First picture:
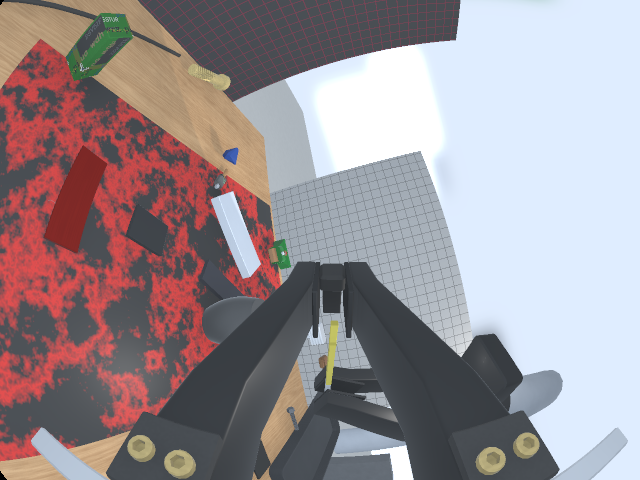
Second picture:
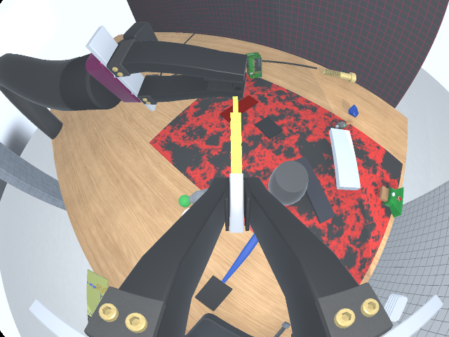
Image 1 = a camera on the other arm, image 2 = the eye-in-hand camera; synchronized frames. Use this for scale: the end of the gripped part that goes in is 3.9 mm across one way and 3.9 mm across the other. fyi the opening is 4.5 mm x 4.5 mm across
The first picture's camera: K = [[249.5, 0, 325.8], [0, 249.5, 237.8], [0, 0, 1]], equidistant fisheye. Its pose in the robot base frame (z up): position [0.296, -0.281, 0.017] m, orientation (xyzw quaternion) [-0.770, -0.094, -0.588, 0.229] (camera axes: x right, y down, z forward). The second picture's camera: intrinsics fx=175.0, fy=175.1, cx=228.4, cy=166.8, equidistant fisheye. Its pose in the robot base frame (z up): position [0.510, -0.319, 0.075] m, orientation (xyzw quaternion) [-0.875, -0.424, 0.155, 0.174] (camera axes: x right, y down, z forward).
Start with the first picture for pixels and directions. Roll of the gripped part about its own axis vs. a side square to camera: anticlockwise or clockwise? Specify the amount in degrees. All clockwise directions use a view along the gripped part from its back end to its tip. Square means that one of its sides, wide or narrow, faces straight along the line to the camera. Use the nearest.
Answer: Unclear from this view: probably between 24° clockwise and 19° anticlockwise. I'd look again from closer, or from another side.

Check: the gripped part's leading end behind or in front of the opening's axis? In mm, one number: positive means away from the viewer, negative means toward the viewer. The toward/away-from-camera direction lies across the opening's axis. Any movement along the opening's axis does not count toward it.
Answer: -2.9

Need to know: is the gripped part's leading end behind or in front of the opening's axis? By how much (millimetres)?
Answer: 2.9 mm in front

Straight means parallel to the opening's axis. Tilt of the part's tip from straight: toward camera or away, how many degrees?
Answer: Away, 4°

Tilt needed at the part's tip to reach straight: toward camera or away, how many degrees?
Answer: Toward, 4°

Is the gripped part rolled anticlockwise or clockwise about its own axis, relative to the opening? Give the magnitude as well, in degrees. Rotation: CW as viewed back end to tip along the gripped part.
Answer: Can't tell exactly from this view: probably between 28° clockwise and 15° anticlockwise. I'd look again from closer, or from another side.

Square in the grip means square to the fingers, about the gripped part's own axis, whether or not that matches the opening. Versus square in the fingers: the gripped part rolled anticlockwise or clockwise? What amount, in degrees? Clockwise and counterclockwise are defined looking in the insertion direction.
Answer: Can't tell exactly from this view: somewhere between 5° clockwise and 38° anticlockwise. I'd look again from closer, or from another side.
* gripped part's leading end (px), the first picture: (334, 323)
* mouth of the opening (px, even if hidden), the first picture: (331, 306)
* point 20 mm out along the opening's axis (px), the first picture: (330, 331)
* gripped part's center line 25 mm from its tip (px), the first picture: (331, 352)
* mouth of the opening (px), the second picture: (238, 88)
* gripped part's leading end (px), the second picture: (235, 97)
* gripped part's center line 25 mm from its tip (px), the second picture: (235, 128)
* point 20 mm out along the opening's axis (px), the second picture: (240, 110)
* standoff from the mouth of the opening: 9.2 mm
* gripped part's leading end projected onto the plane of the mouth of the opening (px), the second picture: (234, 87)
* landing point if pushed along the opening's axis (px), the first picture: (335, 311)

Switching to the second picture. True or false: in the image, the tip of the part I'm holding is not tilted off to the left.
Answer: True
